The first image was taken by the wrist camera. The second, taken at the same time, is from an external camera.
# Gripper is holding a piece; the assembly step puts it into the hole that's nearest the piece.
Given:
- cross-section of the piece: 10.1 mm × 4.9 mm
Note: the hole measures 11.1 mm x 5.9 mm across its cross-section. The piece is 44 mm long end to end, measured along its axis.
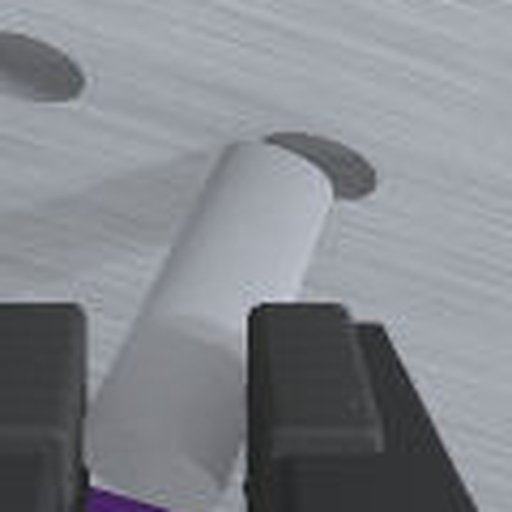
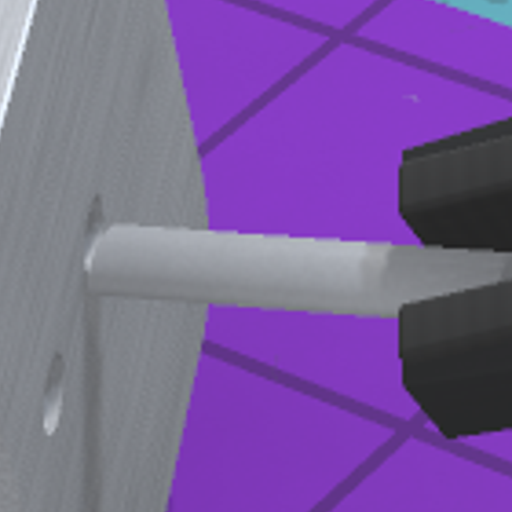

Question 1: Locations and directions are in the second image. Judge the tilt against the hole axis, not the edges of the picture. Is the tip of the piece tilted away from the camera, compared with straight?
Yes
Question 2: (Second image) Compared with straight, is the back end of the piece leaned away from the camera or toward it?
Toward the camera
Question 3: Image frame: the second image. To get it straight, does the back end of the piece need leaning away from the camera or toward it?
Away from the camera
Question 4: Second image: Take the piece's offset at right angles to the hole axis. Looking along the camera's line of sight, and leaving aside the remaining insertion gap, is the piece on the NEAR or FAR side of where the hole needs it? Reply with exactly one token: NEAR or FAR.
NEAR
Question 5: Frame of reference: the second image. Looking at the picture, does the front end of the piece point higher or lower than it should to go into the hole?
higher
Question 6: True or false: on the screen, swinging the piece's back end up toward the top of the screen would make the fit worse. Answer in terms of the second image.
False
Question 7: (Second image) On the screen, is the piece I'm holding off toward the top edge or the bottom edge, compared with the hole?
bottom
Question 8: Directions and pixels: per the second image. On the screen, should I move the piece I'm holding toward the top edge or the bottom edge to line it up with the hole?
top
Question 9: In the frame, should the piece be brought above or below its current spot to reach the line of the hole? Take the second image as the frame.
Above
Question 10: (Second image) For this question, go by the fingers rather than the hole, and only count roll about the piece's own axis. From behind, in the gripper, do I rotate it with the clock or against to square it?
against
